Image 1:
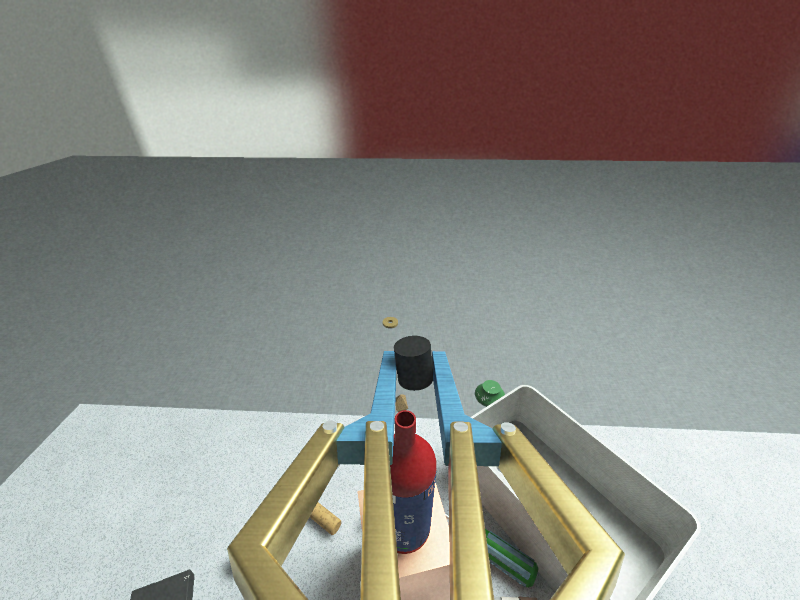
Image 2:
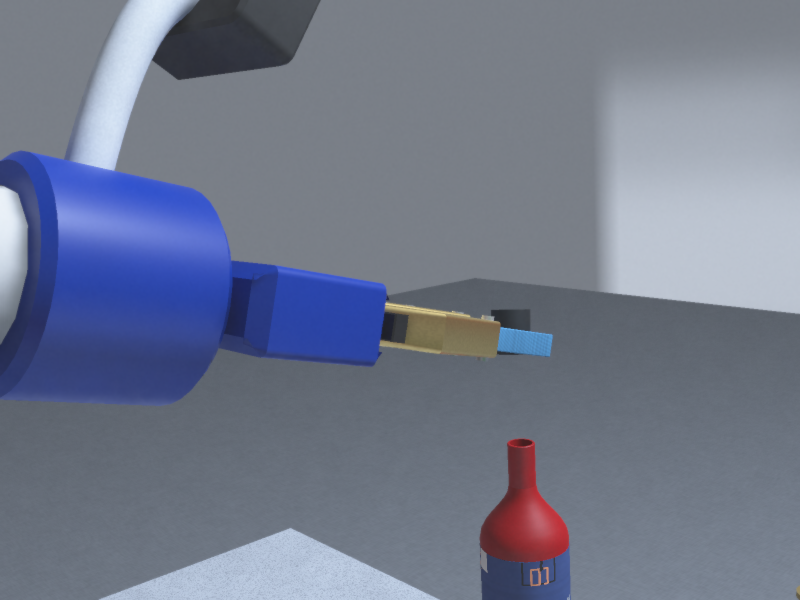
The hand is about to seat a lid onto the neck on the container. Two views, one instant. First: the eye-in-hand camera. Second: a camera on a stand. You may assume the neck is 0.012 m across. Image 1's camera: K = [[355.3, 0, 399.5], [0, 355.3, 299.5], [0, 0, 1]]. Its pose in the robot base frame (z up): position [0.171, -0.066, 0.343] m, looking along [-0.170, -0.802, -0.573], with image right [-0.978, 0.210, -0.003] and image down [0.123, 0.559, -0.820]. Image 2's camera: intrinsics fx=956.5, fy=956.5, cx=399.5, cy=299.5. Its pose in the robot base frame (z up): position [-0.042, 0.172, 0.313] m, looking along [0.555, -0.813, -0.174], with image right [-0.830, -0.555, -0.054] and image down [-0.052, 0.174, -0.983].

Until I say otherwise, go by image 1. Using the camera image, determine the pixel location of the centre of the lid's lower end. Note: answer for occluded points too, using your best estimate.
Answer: (415, 379)
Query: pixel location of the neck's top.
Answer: (405, 418)
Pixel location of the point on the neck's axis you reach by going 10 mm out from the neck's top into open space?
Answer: (405, 407)
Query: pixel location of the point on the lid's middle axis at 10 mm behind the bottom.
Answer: (413, 361)
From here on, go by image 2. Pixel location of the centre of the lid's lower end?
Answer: (511, 353)
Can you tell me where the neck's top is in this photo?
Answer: (520, 442)
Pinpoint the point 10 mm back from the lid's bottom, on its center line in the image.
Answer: (510, 330)
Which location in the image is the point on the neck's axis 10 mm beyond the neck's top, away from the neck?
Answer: (520, 420)
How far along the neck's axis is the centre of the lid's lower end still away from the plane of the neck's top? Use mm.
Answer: 42.5 mm
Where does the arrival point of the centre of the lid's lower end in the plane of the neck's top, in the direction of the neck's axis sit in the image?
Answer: (514, 450)
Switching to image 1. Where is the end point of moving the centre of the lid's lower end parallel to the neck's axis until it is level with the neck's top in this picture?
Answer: (414, 434)
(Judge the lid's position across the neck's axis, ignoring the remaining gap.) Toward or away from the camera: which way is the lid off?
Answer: Toward the camera
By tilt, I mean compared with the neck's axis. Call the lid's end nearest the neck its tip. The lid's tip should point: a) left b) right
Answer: a
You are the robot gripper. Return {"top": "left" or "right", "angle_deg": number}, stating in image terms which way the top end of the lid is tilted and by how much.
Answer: {"top": "left", "angle_deg": 6}
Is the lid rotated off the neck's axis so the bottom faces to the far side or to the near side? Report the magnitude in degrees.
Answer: 9 deg to the near side
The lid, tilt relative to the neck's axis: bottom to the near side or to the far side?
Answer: Near side
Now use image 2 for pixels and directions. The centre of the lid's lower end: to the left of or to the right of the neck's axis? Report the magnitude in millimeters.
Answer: 2.9 mm left
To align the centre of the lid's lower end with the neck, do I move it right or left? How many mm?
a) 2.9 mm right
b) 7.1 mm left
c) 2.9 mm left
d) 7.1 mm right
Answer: a
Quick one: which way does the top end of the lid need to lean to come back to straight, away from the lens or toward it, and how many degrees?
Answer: Toward the lens, 11°
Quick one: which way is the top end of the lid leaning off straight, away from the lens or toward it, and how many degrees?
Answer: Away from the lens, 11°
